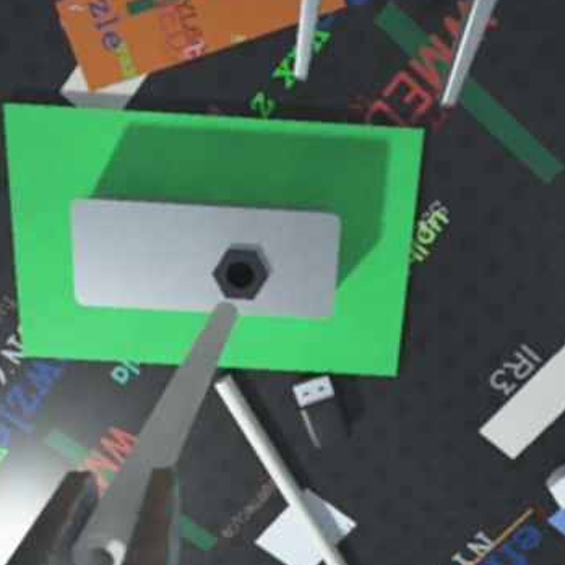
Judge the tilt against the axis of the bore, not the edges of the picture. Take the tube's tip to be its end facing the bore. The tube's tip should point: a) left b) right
a

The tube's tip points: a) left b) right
b

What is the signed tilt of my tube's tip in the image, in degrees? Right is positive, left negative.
2.0°
